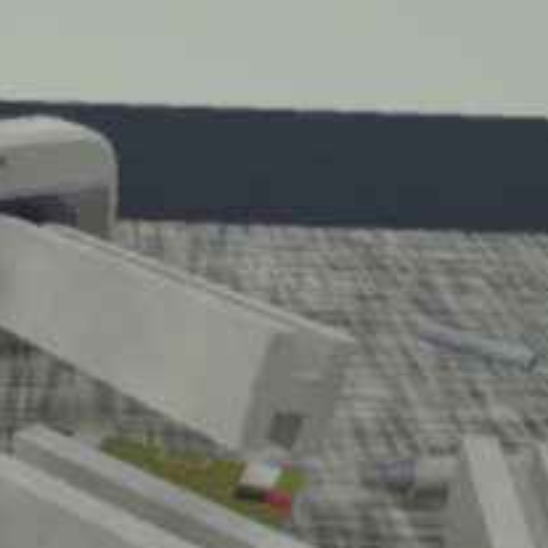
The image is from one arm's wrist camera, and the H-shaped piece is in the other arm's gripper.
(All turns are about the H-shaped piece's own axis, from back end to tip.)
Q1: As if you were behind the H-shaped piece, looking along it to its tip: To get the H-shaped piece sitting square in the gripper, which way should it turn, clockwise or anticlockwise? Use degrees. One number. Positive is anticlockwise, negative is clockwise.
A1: -16
